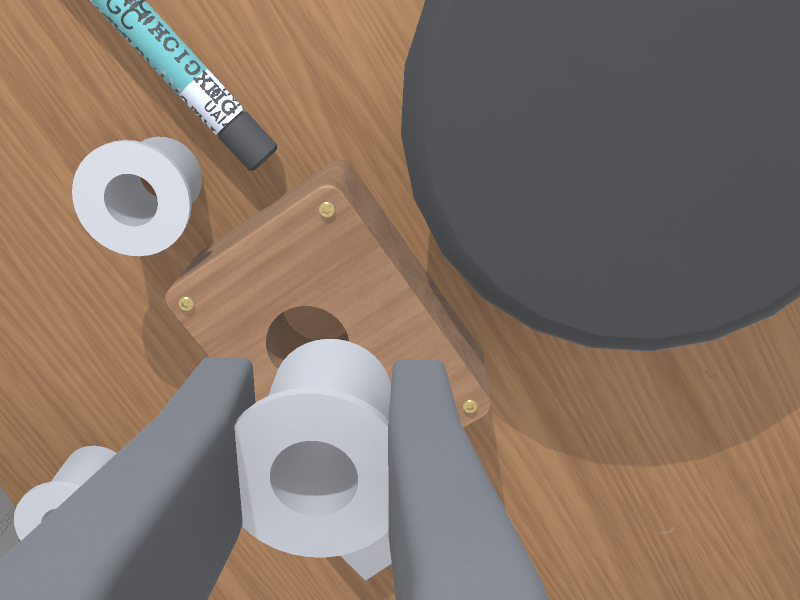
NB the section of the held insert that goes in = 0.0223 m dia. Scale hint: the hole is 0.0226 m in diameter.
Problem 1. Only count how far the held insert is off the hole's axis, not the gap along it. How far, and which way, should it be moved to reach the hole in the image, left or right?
8 mm left

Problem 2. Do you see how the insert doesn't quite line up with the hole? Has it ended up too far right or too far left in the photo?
It's ended up too far right.

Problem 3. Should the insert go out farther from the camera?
Yes
